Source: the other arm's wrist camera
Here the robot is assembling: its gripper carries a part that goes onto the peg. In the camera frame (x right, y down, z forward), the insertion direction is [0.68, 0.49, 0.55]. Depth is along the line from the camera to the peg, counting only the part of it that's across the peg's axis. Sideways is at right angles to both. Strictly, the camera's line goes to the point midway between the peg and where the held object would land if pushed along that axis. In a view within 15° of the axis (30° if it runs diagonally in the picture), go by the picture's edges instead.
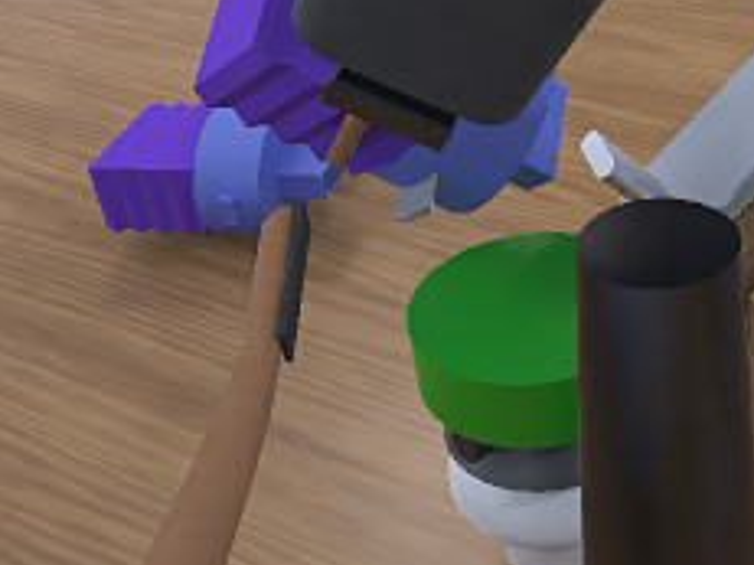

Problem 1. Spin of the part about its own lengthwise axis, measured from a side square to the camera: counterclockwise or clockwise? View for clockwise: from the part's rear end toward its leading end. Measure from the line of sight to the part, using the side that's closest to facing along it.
Counterclockwise
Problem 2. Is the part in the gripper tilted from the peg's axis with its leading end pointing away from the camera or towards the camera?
Away
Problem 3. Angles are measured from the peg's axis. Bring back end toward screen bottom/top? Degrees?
Toward screen top, 6°
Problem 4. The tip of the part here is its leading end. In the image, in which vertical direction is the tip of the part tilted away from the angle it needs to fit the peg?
Up
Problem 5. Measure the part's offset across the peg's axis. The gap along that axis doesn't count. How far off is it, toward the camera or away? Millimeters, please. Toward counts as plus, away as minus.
+8 mm
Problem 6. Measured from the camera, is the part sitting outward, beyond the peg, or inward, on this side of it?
Inward
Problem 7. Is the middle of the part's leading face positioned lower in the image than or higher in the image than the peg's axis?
Lower
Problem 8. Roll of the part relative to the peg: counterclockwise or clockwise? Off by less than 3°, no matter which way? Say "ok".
Clockwise
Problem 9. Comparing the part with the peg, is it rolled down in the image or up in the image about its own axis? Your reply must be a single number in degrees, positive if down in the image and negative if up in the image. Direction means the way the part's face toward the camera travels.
+38
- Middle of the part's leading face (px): (548, 139)
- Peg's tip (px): (597, 154)
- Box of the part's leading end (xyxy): [526, 87, 569, 192]
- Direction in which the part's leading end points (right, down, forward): [0.71, 0.37, 0.60]
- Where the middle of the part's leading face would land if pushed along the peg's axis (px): (599, 178)
